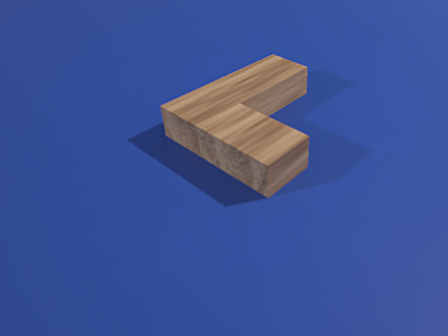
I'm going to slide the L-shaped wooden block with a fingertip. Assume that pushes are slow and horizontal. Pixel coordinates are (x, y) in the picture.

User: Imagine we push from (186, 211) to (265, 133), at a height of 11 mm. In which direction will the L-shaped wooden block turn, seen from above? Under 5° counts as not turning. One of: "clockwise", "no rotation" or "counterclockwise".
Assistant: counterclockwise
